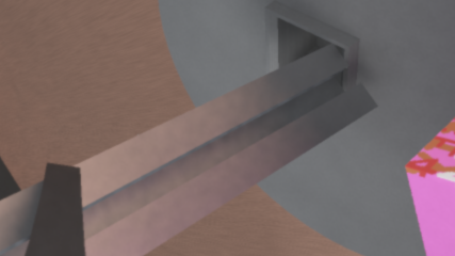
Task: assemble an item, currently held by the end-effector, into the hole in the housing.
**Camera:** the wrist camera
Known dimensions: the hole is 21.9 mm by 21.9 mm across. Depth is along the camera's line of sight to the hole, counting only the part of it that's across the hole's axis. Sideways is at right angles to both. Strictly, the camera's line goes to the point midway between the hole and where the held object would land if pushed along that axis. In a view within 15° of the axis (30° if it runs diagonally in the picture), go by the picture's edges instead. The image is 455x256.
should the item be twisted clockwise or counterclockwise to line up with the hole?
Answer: counterclockwise
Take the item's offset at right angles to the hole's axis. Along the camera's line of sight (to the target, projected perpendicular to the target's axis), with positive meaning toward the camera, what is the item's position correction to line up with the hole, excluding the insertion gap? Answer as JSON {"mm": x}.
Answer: {"mm": -6}
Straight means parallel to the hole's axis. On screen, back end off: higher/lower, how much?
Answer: Higher, 7°
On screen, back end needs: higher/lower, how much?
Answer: Lower, 7°
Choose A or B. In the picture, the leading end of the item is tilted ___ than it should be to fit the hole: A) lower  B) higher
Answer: A
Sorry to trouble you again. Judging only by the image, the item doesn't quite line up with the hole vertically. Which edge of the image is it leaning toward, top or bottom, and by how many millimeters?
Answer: Bottom, 10 mm
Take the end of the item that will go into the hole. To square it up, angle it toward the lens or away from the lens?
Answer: Toward the lens
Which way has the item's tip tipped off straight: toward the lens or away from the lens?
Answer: Away from the lens, by 19°.
